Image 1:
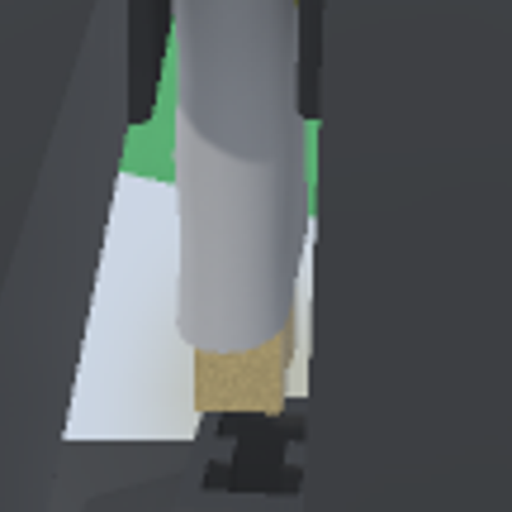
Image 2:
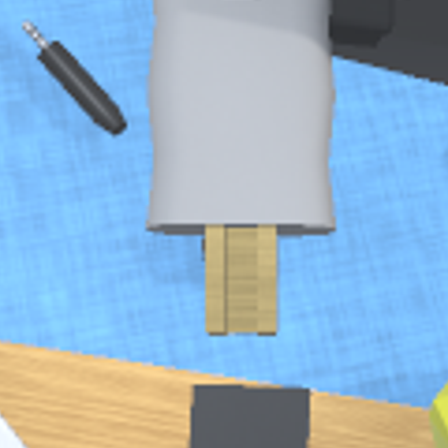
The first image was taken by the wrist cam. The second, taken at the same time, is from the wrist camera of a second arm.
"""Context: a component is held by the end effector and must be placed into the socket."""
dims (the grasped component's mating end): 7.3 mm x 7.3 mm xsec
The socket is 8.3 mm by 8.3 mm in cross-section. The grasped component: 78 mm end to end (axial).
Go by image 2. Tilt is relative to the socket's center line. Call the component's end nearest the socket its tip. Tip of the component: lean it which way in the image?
Left

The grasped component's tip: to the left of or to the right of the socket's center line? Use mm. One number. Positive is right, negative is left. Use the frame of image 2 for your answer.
-1.6

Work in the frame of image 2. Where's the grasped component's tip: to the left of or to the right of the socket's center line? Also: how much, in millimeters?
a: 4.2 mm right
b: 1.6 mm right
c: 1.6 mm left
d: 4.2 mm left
c

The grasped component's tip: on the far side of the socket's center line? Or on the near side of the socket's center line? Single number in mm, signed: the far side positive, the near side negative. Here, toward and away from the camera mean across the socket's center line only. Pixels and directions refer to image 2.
-1.5

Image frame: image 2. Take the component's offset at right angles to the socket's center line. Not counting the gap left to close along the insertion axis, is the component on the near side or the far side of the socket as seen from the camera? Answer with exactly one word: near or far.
near
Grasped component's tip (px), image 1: [246, 381]
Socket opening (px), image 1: [259, 451]
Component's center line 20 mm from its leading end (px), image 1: [245, 171]
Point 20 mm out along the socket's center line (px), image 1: [265, 251]
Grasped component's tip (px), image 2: [242, 333]
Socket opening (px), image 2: [254, 388]
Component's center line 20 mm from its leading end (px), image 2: [242, 147]
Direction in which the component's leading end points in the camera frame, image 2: [0.02, 1.00, -0.08]
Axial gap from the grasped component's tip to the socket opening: 5.6 mm
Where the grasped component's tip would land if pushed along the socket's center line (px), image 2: [239, 387]
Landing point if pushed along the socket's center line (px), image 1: [245, 435]

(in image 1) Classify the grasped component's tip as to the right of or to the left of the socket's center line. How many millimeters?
1.3 mm left
